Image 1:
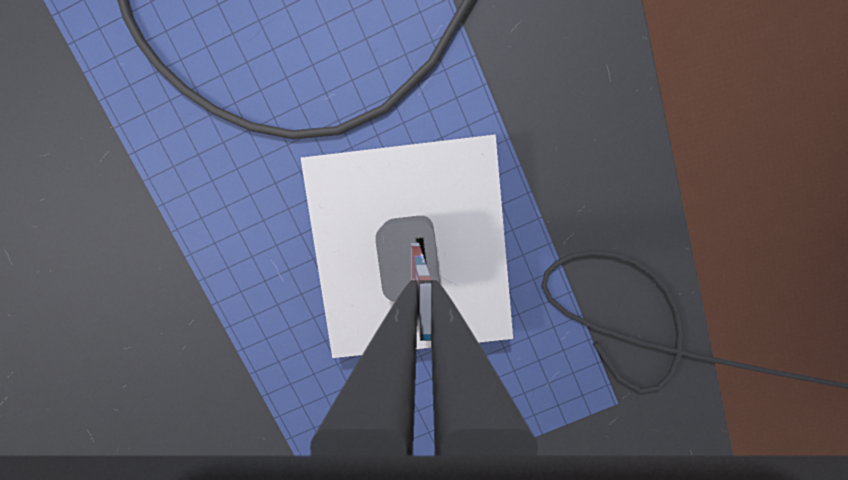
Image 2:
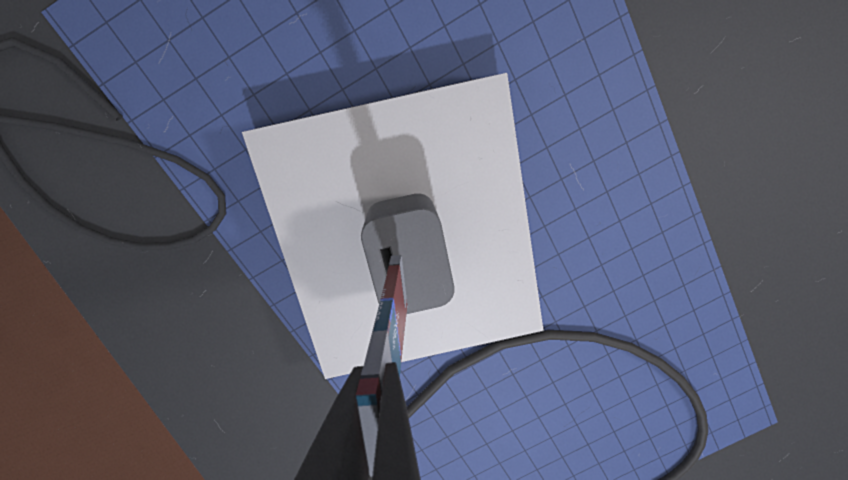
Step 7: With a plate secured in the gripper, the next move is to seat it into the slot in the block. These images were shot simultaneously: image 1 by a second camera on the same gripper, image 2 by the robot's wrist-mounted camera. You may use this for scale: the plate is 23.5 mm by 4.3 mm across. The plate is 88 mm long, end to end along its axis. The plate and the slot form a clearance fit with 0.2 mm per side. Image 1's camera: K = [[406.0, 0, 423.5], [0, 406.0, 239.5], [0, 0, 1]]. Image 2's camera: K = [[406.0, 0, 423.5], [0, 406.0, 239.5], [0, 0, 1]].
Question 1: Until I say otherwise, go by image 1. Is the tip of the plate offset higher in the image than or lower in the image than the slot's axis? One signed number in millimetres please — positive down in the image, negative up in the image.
0.7

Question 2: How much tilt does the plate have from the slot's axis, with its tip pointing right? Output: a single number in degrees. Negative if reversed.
-4.2

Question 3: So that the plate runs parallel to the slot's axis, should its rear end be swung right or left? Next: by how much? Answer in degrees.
4.2 deg left

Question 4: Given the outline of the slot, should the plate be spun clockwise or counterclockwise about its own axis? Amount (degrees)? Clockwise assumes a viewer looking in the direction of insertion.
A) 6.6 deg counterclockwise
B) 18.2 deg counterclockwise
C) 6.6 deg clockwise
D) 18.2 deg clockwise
A

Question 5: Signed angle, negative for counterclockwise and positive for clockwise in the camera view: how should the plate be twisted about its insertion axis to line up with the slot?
-6.6°
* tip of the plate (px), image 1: [414, 262]
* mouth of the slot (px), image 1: [422, 257]
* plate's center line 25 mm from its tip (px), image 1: [417, 272]
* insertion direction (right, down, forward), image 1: [0.01, -0.15, 0.99]
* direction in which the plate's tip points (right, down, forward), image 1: [-0.07, -0.15, 0.99]
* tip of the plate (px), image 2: [399, 280]
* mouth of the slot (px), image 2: [391, 272]
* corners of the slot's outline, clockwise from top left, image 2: [379, 249], [389, 247], [401, 294], [392, 297]
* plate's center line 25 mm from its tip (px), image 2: [395, 307]
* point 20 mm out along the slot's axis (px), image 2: [390, 290]
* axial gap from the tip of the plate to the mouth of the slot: 12.6 mm
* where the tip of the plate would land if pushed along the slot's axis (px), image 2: [399, 270]
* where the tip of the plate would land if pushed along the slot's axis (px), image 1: [415, 258]

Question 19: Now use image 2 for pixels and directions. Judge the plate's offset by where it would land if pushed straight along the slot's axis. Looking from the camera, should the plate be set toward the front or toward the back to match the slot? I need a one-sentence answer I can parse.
It should be set toward the back.

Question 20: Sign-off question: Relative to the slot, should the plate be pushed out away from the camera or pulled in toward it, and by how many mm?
Out away from the camera, 1.2 mm
